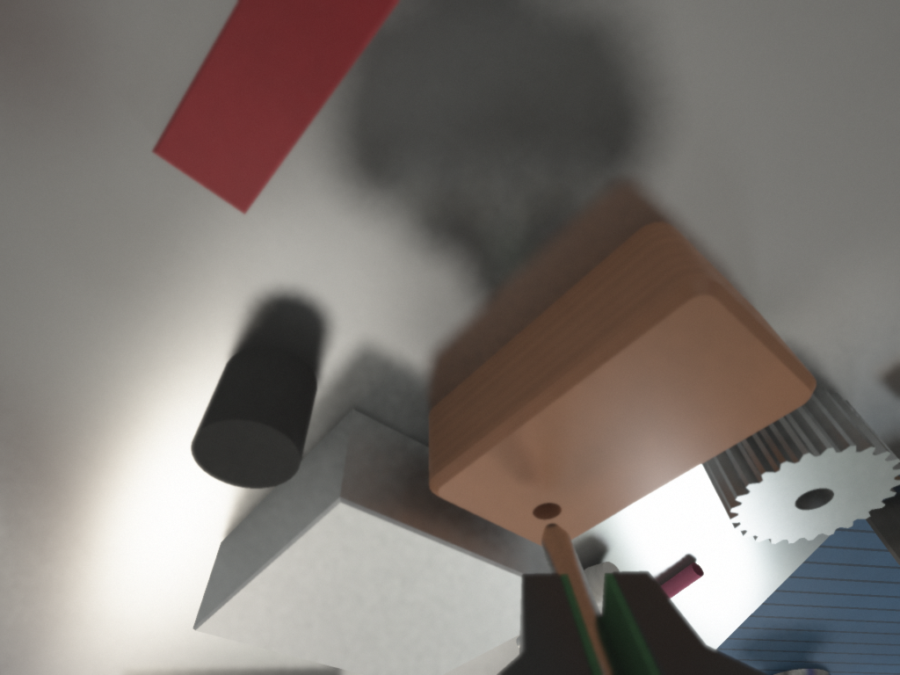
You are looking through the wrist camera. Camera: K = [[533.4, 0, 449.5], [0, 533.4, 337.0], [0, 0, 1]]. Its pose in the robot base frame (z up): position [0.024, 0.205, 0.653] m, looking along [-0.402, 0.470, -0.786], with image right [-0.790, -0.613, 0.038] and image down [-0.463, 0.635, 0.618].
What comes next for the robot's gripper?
Swing the held round peg's tail end 4.8° left and 23.4° away from the camera, pivoting on its tip. Move the held round peg 1.1 mm away from the camera. Then push it straight in.

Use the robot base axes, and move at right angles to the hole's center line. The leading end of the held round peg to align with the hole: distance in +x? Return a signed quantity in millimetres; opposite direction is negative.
-0.7

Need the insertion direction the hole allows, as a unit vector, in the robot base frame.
[0.00, 0.00, -1.00]

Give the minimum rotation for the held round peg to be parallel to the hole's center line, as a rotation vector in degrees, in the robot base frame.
[-19, -15, 0]

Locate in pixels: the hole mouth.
(547, 511)

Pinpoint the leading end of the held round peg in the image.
(552, 530)

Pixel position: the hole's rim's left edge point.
(532, 513)

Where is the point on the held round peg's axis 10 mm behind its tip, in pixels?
(563, 564)

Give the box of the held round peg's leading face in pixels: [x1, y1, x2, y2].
[543, 523, 560, 538]

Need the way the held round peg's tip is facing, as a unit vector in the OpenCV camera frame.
[-0.03, -0.25, 0.97]

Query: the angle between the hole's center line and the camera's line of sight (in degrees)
57.3°

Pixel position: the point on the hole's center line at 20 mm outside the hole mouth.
(567, 610)

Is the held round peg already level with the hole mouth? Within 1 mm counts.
no

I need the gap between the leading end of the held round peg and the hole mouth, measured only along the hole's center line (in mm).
5.1 mm

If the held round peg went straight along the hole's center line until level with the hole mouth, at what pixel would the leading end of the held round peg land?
(547, 508)

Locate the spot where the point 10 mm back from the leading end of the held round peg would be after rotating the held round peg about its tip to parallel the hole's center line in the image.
(562, 580)

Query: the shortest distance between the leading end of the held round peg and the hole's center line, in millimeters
1.1 mm
